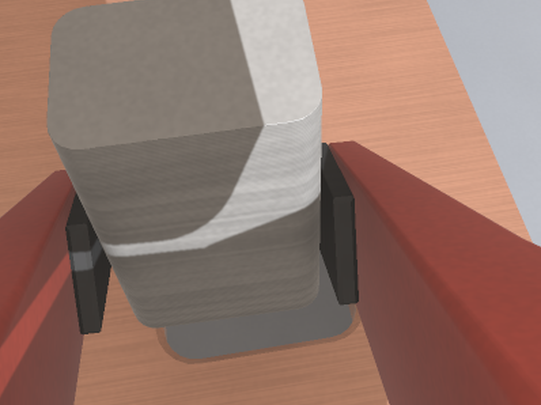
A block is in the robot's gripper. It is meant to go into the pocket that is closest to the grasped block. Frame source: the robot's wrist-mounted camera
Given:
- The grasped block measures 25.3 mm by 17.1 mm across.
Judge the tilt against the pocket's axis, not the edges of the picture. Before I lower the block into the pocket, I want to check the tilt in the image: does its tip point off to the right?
Yes
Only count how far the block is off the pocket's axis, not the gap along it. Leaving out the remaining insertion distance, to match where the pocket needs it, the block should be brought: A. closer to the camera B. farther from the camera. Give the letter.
B
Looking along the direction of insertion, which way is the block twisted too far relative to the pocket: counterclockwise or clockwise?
clockwise
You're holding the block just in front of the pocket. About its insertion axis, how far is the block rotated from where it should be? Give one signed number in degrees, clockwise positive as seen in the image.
+2.7°
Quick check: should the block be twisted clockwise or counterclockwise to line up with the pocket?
counterclockwise
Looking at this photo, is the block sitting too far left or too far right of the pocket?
It's sitting too far left.
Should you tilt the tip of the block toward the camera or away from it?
toward
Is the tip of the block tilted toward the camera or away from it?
away
